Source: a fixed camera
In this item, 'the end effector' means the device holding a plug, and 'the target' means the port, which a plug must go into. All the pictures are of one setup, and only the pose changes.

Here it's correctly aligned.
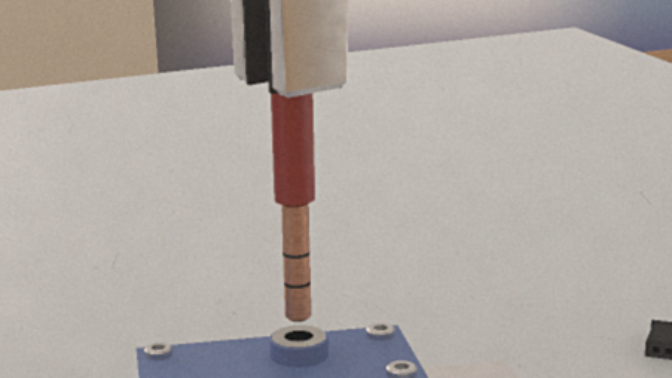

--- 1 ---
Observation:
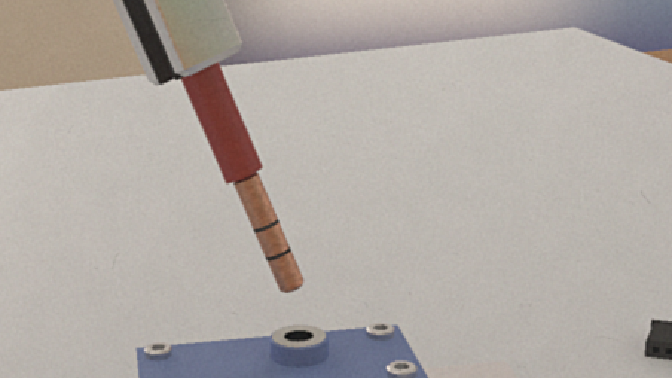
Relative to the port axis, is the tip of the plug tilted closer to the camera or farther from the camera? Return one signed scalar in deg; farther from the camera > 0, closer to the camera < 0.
-7

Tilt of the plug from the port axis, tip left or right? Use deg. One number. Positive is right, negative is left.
21

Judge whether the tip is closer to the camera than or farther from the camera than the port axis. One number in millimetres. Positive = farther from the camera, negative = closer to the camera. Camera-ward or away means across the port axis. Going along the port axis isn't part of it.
1.9

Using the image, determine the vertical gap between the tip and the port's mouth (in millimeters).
11.6 mm

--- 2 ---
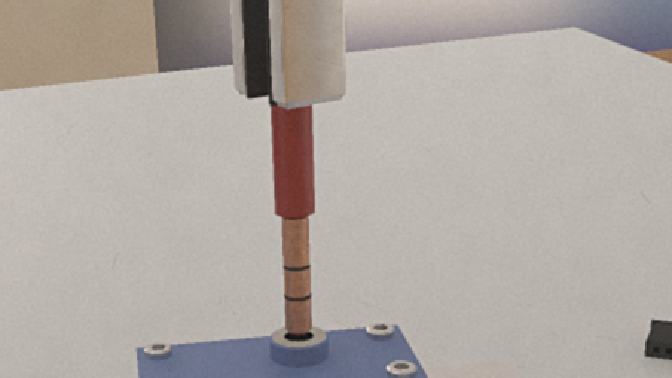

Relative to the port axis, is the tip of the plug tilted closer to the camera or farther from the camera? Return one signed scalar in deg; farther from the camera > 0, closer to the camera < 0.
-2

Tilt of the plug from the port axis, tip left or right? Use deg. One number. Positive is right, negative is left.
0

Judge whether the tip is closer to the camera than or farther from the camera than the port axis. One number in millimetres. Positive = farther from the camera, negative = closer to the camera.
0.1

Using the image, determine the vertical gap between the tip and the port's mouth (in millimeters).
1.1 mm

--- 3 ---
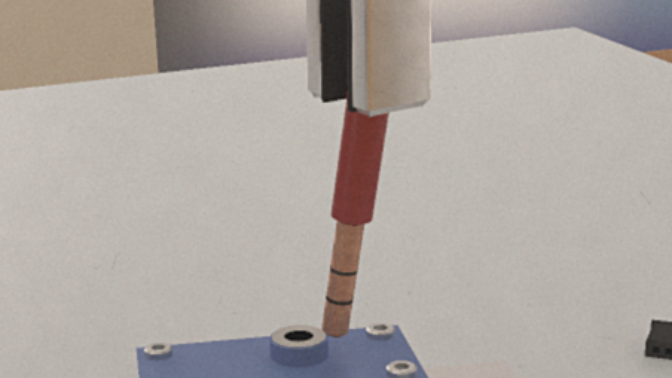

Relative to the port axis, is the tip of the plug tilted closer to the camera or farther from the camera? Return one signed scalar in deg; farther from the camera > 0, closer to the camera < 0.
4

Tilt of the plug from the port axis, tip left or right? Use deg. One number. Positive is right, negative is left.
-8

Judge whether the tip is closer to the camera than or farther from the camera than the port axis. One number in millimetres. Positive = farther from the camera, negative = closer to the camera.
-4.4

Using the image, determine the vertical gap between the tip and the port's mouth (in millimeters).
2.5 mm

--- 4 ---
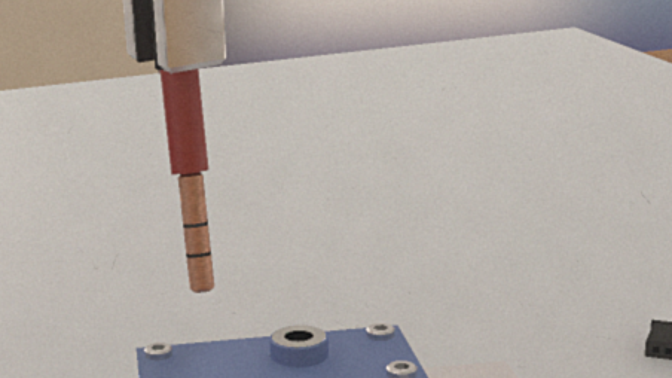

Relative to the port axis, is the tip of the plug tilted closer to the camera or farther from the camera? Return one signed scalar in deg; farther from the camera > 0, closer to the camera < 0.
-13

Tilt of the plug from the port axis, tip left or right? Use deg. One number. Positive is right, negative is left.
3

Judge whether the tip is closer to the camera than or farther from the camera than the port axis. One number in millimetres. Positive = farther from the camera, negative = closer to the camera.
14.4

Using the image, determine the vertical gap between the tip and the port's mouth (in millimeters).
7.2 mm

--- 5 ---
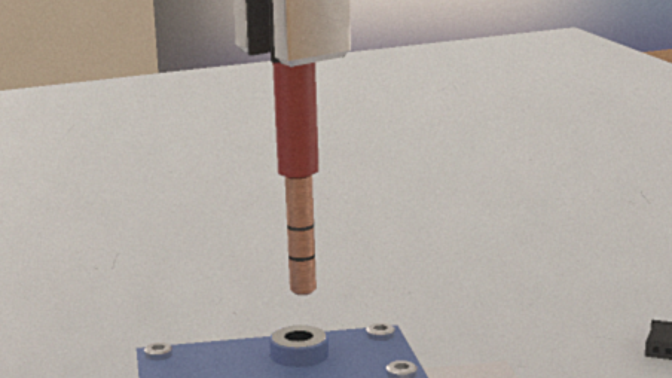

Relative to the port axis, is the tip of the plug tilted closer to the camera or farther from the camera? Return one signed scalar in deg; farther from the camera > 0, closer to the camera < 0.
0

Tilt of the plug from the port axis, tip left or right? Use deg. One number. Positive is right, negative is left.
1

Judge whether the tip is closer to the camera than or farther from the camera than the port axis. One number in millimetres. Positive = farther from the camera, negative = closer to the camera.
0.9

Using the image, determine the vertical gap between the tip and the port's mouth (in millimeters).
11.1 mm

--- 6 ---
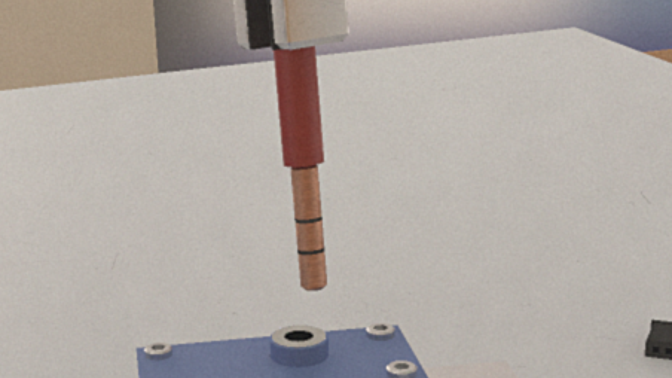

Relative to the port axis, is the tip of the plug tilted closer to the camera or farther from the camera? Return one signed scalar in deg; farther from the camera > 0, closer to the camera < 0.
-7

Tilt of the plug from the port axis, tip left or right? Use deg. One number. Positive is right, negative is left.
3

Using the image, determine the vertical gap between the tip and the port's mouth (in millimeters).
12.2 mm

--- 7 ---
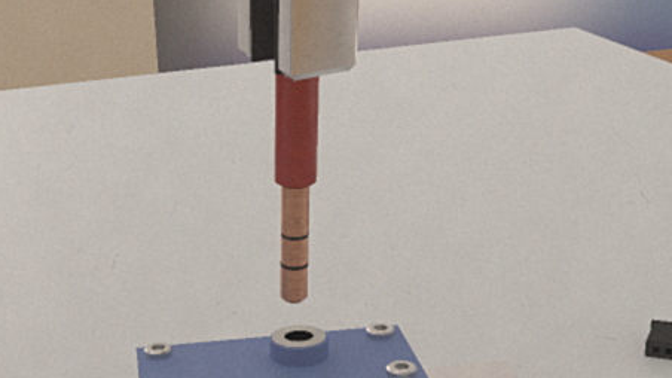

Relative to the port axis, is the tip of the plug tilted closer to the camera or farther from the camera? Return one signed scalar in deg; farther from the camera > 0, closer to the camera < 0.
5

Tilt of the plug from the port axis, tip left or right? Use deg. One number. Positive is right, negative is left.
-2

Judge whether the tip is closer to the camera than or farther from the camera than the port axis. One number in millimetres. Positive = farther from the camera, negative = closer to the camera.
-3.9

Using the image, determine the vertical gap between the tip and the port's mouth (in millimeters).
11.2 mm
